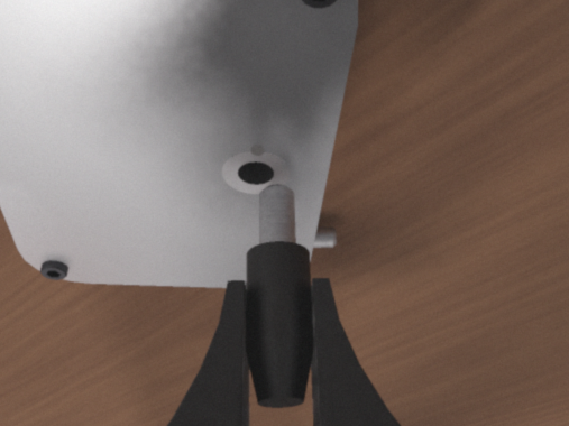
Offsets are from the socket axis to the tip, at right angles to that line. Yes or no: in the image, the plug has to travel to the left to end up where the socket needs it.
Yes
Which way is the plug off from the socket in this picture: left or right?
right
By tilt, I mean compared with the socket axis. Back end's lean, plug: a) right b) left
a
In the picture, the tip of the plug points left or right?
left
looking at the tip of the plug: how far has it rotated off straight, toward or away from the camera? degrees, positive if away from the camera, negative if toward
-8°
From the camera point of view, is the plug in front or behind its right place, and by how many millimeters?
Behind, 1.5 mm
